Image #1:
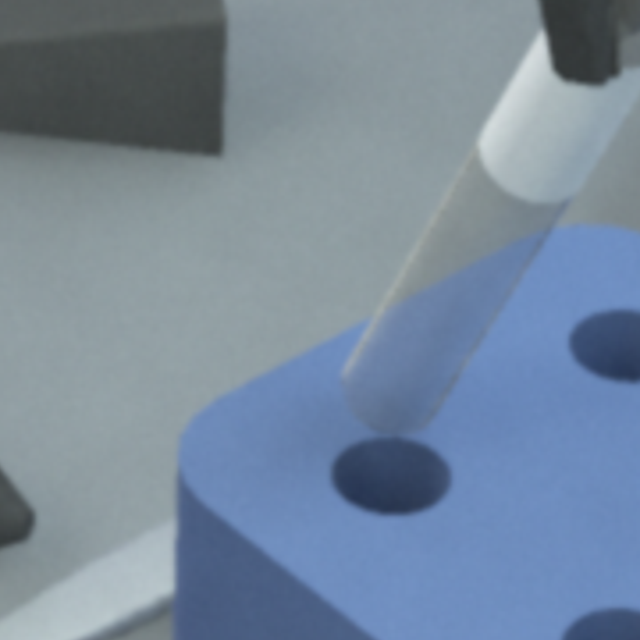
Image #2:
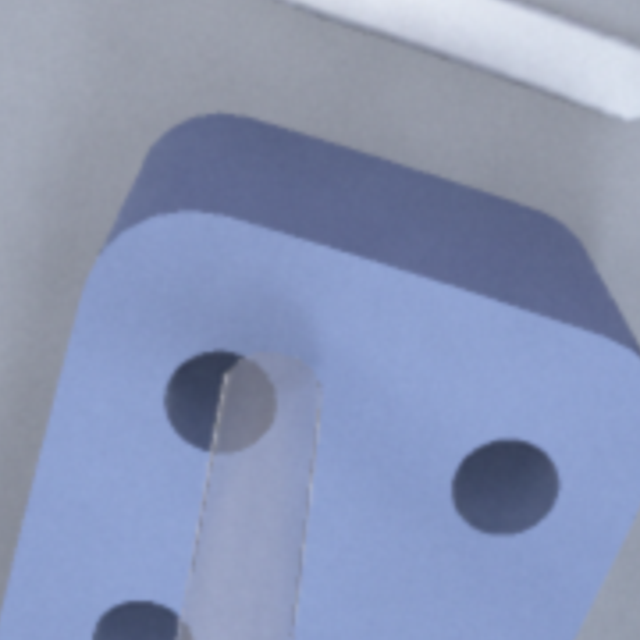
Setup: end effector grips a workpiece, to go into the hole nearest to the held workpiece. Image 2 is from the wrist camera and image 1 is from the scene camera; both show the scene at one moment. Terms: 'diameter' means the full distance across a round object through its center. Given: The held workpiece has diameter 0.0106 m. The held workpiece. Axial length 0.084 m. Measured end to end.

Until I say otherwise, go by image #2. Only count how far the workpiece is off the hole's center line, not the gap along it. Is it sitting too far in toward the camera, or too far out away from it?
Too far in toward the camera
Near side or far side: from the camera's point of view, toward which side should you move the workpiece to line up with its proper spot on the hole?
Far side
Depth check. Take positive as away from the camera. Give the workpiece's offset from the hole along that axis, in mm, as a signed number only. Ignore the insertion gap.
-5
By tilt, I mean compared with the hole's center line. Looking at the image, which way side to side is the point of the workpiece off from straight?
Right
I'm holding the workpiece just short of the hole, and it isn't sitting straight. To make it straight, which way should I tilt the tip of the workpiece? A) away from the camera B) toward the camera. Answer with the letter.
A
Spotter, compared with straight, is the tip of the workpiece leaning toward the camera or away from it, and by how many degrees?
Toward the camera, 22°
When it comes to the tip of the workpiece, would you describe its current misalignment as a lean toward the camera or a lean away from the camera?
Toward
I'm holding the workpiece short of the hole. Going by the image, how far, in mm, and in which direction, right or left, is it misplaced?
5 mm, right
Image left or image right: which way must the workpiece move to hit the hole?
Image left
